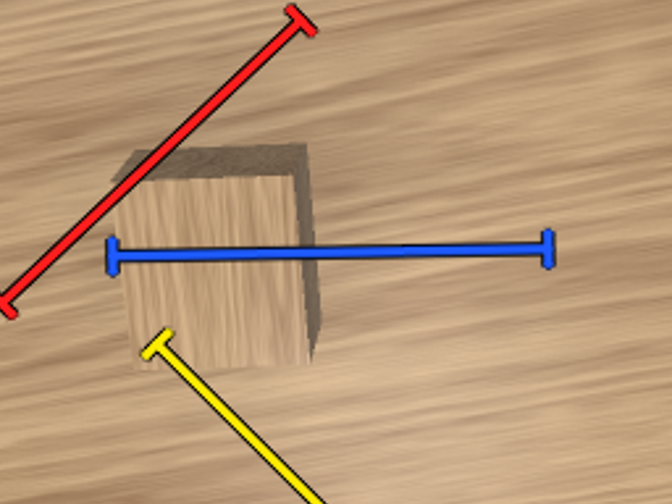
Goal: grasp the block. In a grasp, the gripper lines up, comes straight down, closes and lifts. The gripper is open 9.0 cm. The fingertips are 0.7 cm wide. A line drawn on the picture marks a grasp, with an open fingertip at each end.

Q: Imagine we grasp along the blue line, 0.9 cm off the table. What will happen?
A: It's held firmly, and lifts cleanly.
